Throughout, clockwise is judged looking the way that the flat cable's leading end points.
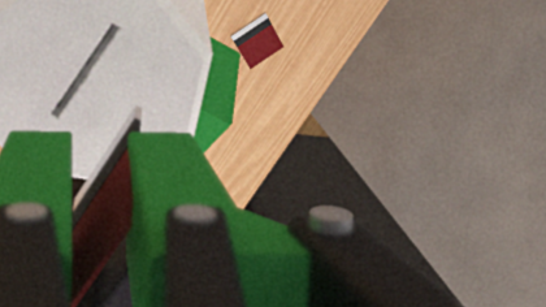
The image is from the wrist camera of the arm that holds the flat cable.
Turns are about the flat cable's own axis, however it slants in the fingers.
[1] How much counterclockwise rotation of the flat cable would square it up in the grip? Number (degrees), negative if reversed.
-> 27
